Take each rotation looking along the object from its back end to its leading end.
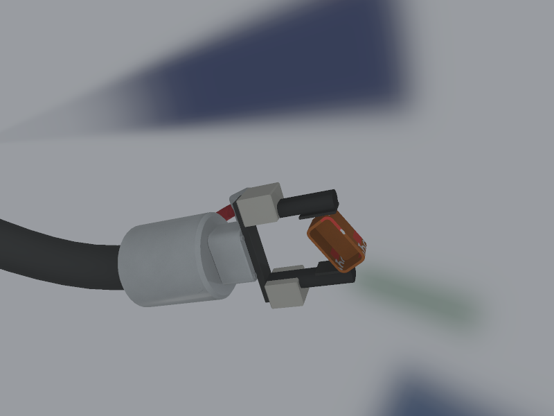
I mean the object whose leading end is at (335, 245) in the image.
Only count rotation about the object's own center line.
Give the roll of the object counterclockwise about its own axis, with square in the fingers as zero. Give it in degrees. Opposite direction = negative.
-28

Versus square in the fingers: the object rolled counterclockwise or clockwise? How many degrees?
clockwise, 28 degrees
